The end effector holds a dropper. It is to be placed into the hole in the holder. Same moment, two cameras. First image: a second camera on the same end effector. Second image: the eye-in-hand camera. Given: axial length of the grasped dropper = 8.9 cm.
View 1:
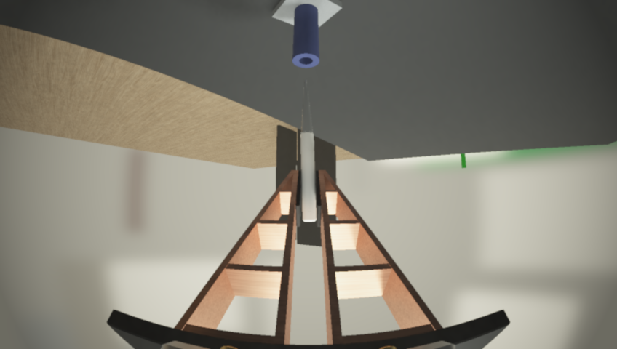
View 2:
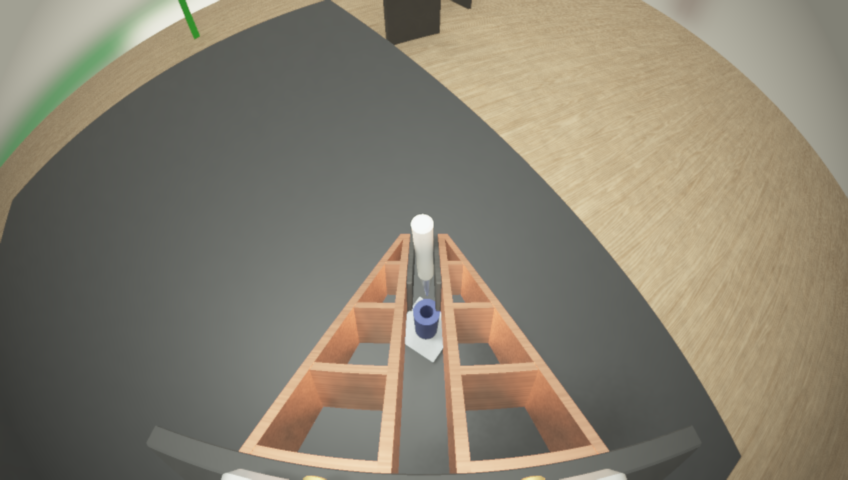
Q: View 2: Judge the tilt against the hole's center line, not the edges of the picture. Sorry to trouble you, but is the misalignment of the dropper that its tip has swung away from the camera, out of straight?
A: Yes
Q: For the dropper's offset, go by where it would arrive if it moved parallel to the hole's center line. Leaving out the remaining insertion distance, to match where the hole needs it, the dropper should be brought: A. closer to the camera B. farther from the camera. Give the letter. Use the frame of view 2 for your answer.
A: A
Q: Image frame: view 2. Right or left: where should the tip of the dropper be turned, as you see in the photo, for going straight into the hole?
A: left
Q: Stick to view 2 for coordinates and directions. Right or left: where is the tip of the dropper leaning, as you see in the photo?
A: right
